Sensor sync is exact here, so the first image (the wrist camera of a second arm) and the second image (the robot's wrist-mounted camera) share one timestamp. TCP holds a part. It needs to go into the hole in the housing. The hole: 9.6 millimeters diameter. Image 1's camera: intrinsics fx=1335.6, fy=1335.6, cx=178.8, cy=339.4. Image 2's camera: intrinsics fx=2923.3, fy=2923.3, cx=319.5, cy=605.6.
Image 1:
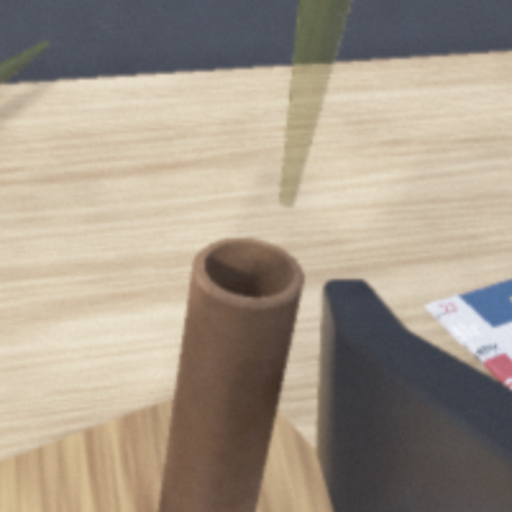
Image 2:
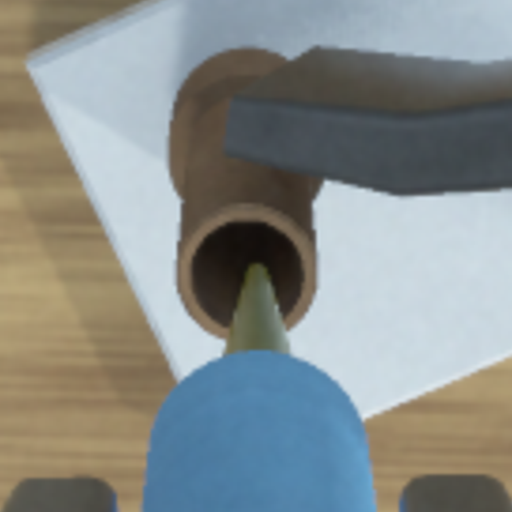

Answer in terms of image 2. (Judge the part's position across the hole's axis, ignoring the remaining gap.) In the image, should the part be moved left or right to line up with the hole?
Left
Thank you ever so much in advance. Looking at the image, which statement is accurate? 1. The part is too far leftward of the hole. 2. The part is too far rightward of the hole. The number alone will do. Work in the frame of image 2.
2
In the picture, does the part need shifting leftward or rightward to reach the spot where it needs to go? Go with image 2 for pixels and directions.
It needs shifting leftward.
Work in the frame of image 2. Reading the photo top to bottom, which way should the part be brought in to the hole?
Toward the bottom
